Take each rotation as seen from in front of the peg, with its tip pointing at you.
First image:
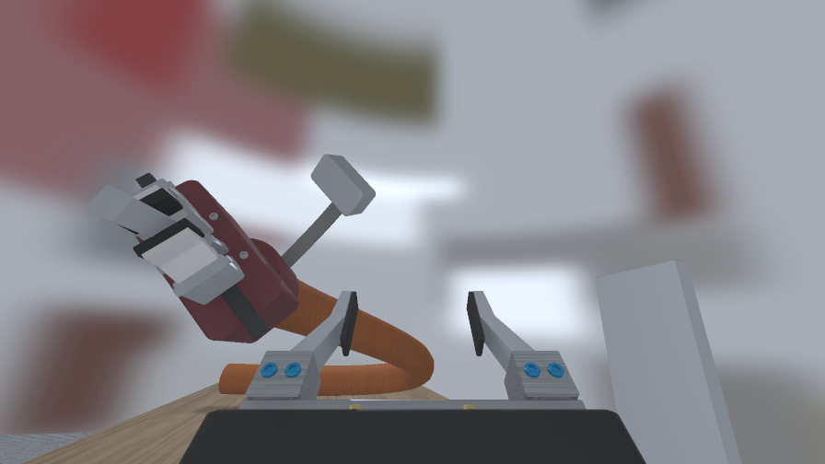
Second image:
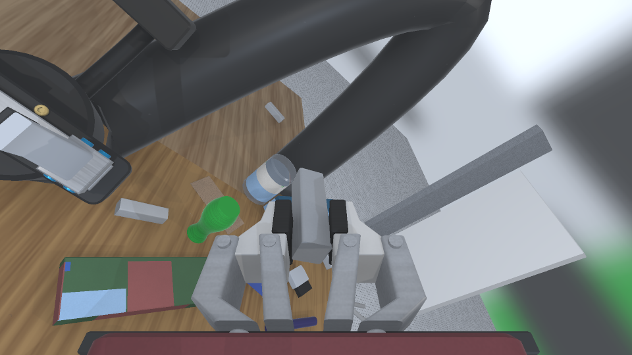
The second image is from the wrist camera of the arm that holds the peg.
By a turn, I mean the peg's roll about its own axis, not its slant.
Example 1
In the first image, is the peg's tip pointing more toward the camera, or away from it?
Toward
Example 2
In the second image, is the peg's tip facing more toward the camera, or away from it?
Away
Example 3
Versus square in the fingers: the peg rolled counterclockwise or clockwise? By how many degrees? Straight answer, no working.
22.5 deg counterclockwise
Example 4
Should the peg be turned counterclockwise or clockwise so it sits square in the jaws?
Clockwise
